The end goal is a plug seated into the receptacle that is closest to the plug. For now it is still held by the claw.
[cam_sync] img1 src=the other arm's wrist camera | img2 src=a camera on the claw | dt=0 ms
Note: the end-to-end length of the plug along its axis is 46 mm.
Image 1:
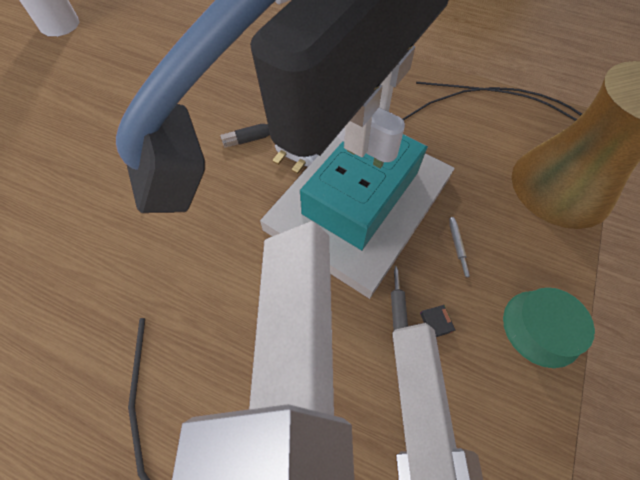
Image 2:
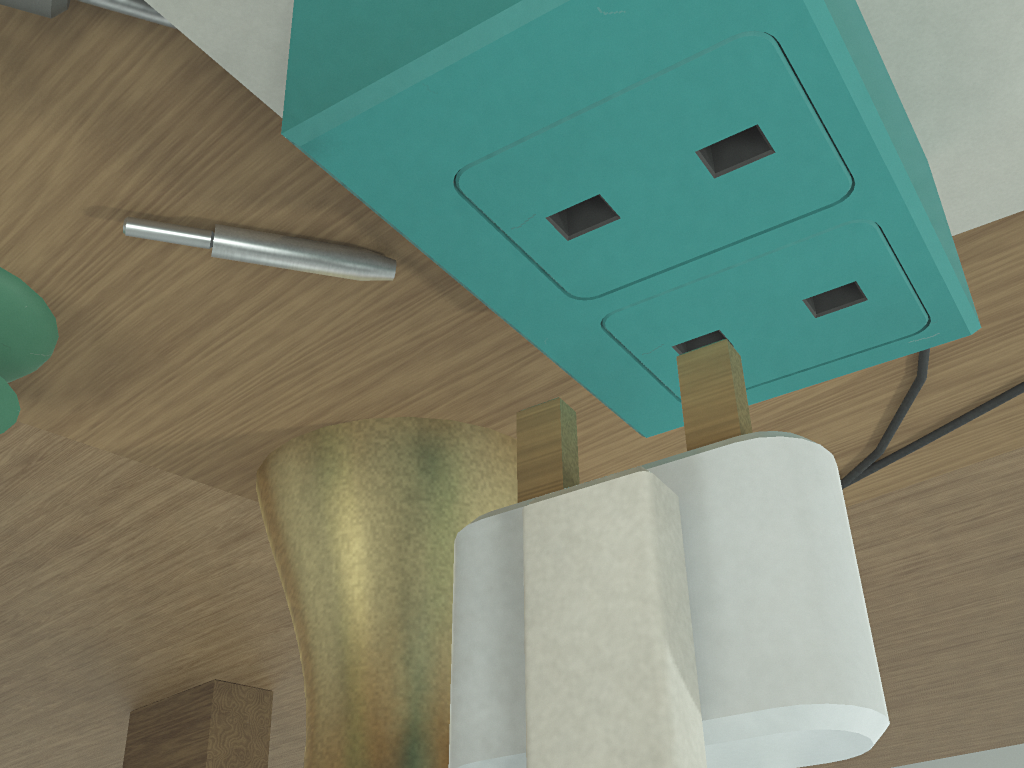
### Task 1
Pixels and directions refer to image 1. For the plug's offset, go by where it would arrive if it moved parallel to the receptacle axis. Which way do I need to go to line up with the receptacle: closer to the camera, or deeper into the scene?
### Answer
Deeper into the scene.
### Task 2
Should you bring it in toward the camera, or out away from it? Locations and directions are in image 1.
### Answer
Out away from it
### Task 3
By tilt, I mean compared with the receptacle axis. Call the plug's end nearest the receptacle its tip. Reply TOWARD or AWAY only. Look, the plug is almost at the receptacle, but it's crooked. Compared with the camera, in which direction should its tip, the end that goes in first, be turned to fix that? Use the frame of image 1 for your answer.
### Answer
TOWARD
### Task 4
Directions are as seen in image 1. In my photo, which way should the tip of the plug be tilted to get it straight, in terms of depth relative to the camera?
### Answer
Toward the camera
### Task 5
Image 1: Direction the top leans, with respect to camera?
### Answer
Toward the camera.
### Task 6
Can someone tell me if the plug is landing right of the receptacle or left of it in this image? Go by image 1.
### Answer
It's landing right of it.
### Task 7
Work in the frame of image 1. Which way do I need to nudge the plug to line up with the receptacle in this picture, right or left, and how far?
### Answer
Left, 7.1 mm
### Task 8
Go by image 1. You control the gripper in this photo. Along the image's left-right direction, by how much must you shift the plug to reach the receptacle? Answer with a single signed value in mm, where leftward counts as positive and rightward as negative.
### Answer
+7.1 mm
